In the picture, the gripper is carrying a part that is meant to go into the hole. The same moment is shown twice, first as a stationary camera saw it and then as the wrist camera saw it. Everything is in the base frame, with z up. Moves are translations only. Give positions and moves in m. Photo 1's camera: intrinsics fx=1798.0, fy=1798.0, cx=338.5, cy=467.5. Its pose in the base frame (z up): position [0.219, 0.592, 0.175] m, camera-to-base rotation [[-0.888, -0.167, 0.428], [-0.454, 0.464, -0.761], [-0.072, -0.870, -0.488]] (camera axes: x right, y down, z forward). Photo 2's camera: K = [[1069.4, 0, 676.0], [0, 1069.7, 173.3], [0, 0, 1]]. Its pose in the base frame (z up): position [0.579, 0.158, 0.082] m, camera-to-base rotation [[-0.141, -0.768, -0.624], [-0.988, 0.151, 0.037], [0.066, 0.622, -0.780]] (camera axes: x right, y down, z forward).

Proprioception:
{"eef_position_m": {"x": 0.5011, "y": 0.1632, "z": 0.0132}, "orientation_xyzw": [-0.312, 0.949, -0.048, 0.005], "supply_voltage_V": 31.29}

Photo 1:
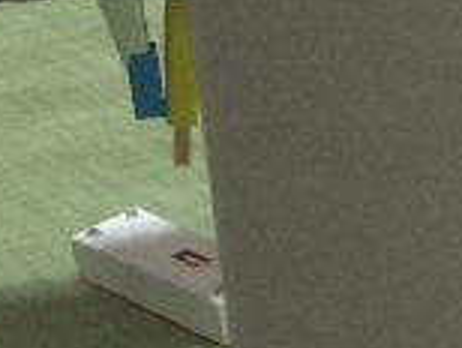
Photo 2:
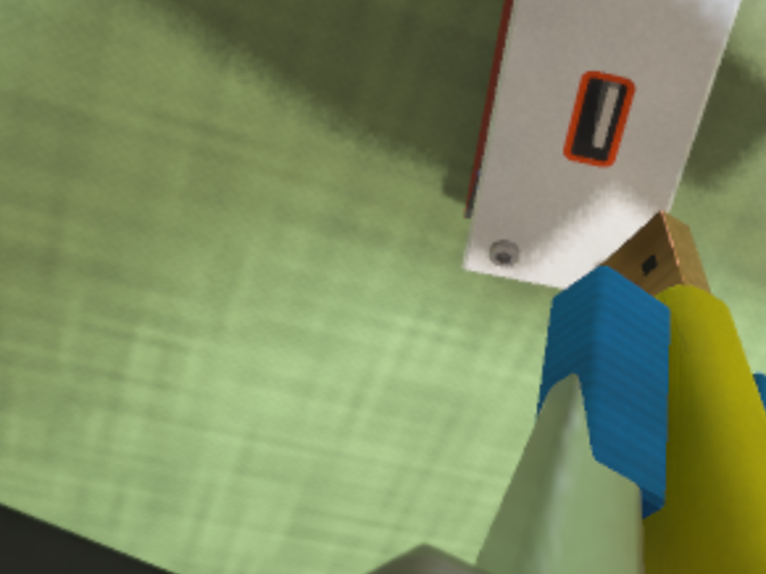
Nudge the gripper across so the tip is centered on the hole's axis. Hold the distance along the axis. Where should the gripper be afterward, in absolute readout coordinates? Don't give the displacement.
{"x": 0.4995, "y": 0.1694, "z": 0.0128}
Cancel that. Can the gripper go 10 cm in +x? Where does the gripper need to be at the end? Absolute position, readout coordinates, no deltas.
{"x": 0.6011, "y": 0.1632, "z": 0.0132}
